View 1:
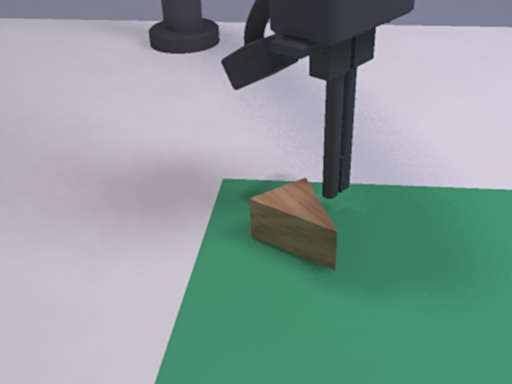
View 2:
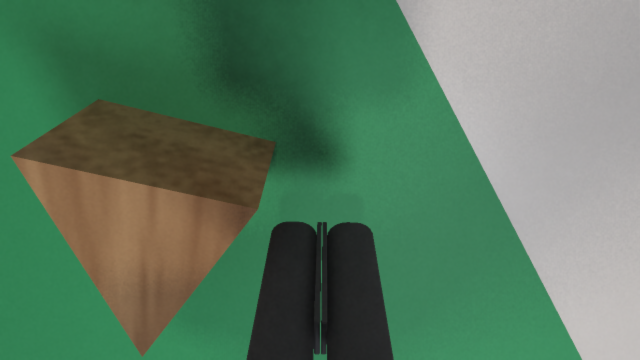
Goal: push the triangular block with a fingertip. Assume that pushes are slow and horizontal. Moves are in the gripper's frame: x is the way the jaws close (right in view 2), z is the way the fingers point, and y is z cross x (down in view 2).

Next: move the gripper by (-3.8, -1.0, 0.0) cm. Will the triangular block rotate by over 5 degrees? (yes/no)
yes
